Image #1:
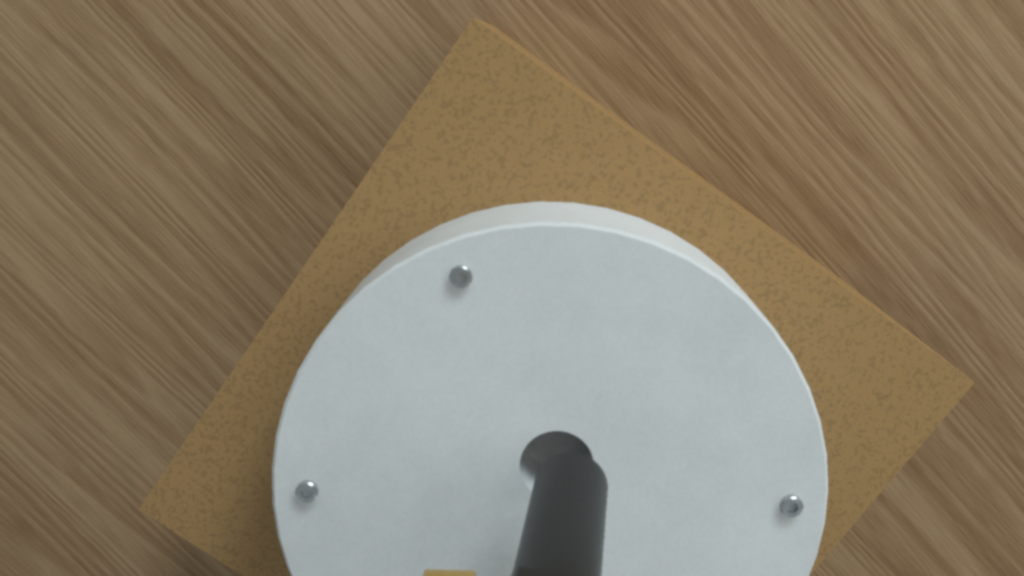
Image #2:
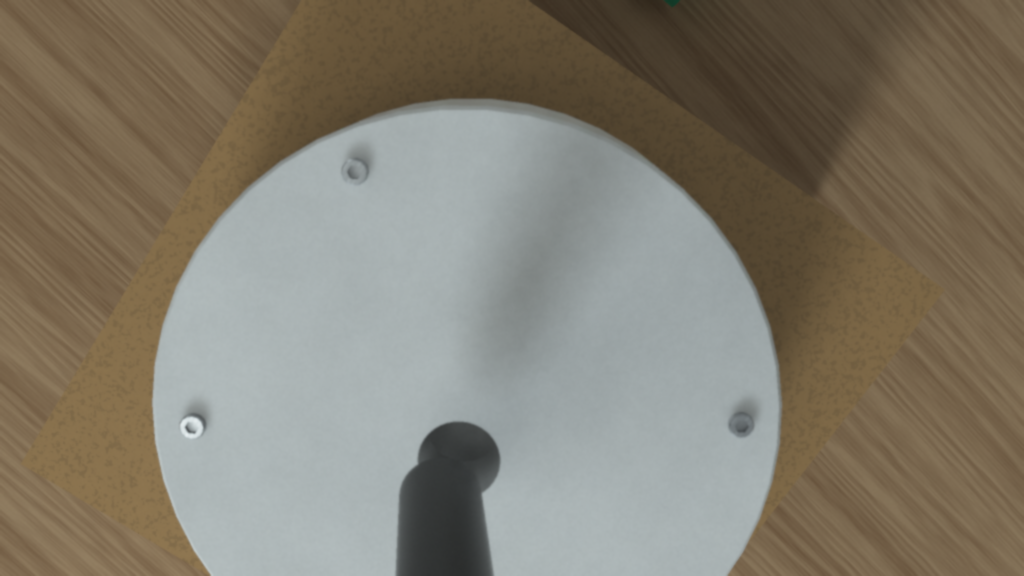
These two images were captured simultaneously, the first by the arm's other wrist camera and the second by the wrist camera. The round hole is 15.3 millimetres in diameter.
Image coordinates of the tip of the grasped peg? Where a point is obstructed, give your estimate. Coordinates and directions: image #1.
(571, 482)

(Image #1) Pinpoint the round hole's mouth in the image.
(556, 466)

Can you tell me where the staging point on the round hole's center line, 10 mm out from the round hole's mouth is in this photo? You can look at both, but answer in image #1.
(557, 485)

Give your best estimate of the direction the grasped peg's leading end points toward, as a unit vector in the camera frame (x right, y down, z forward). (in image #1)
[0.11, -0.23, 0.97]

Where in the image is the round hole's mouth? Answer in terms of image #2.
(458, 460)

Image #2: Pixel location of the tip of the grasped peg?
(440, 491)

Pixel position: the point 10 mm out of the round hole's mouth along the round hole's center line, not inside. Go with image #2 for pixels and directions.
(455, 482)

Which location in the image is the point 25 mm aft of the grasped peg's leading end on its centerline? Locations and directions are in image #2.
(443, 556)

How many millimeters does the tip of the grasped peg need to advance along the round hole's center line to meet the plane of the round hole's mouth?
11.2 mm

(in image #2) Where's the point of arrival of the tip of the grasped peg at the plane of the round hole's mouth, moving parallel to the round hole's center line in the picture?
(444, 467)

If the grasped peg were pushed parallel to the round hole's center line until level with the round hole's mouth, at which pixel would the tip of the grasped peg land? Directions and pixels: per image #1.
(569, 460)

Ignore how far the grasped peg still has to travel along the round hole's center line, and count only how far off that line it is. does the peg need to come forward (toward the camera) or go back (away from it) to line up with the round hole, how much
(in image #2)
forward, 1.7 mm

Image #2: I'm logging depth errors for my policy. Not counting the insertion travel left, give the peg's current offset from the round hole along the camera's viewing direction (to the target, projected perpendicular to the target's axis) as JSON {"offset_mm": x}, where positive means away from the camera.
{"offset_mm": 1.7}

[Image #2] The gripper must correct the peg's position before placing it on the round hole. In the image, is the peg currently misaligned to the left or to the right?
To the left

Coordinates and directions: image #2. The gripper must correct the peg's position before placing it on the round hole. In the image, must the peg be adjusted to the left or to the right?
To the right

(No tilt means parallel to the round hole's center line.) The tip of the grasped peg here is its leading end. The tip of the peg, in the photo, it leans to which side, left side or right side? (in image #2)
left

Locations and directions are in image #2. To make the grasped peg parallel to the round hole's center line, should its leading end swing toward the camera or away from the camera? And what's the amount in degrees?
Toward, 1°
